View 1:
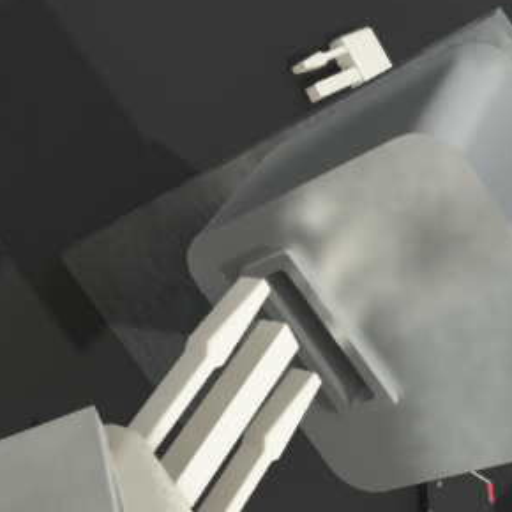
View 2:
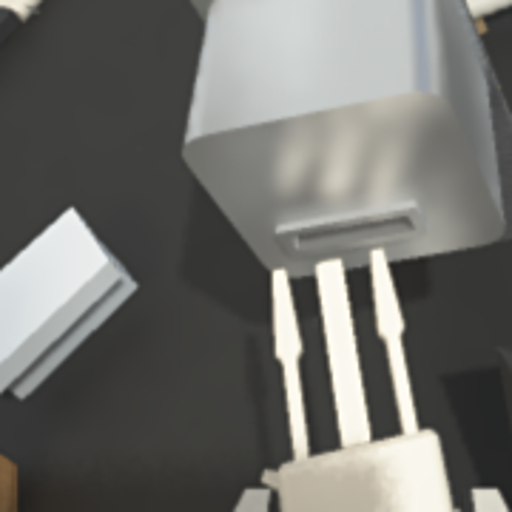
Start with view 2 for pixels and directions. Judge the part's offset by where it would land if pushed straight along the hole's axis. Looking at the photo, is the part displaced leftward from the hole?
Yes

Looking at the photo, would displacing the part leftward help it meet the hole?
No

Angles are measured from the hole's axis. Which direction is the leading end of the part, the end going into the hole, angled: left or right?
left

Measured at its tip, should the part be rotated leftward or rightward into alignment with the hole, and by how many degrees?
Rightward, 12°

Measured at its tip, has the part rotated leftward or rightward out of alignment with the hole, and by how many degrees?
Leftward, 12°

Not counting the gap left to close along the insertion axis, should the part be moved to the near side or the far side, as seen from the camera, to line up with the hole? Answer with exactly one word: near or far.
near

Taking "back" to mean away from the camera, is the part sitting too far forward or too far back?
too far back

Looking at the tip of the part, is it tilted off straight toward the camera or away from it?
Toward

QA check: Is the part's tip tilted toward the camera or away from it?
The tip is tilted 13° toward the camera.

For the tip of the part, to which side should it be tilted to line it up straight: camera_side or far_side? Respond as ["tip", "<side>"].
["tip", "far_side"]
